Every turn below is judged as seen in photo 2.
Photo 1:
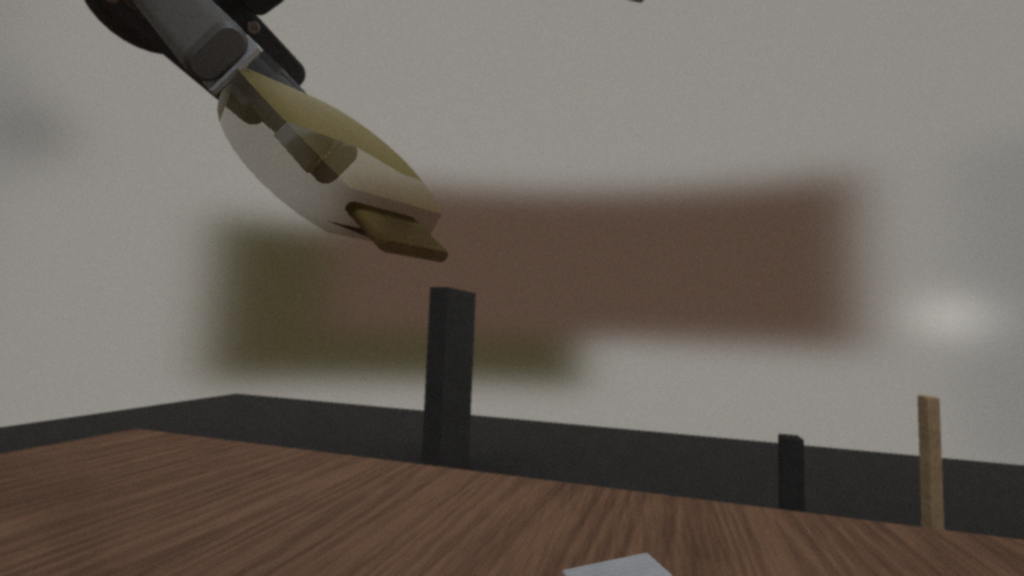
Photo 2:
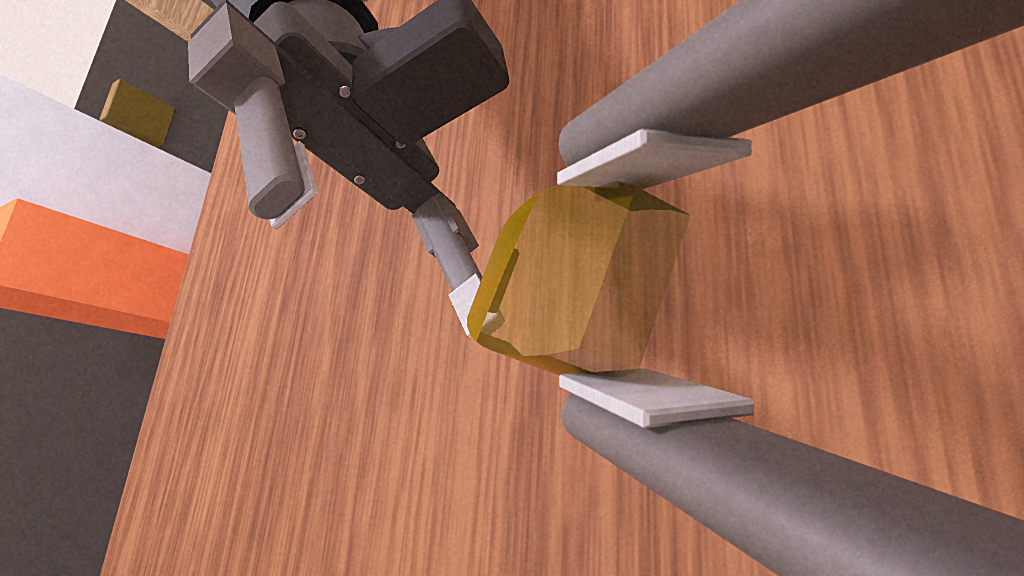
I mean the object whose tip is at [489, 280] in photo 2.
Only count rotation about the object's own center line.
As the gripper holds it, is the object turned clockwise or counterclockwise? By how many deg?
Clockwise, 22°
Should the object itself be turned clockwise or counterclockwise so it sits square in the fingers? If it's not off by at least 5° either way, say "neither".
Counterclockwise
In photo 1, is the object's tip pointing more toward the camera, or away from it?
Toward
